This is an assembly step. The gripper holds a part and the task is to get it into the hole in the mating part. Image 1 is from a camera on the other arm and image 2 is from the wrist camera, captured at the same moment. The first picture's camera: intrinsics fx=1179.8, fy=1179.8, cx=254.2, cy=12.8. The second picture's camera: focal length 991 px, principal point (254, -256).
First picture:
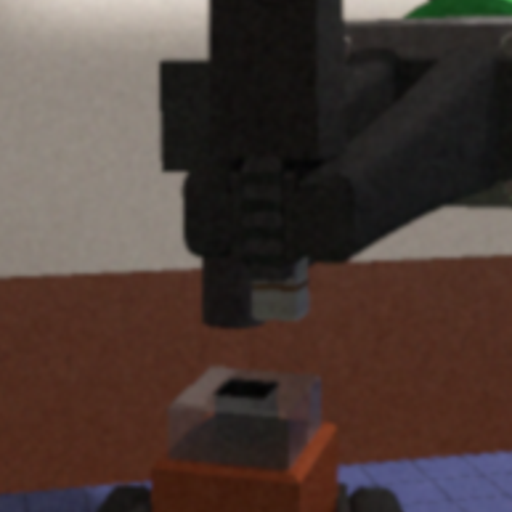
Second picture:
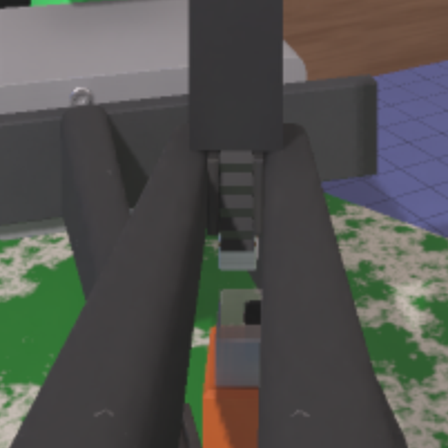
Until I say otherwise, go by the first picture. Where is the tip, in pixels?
(281, 315)
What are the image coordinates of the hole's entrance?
(246, 388)
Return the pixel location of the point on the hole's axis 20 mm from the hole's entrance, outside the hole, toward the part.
(241, 210)
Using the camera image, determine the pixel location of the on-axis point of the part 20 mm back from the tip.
(279, 137)
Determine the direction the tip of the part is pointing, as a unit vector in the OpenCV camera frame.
[0.01, 1.00, -0.06]
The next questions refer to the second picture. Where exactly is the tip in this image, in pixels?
(238, 260)
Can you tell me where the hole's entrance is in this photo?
(266, 312)
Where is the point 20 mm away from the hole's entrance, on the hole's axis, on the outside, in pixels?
(265, 165)
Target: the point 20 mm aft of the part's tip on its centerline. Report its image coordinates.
(237, 115)
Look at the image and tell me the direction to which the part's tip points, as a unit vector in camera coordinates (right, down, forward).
[0.00, 1.00, 0.03]
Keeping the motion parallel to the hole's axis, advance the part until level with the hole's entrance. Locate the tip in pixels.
(238, 319)
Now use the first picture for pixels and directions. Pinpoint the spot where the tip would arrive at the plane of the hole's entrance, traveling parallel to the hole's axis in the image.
(283, 386)
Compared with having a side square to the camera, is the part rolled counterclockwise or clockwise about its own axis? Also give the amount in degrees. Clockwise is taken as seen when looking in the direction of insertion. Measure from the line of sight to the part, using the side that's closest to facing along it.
Hard to tell from this view: somewhere between 26° clockwise and 2° counterclockwise. A closer look or another angle would help.
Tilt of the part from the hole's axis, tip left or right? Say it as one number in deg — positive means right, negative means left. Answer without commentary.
-1
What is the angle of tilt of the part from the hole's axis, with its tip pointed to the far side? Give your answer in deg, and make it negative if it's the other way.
-4
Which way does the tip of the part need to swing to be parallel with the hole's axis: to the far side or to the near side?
Far side
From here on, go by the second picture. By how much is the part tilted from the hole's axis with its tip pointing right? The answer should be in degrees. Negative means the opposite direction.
0
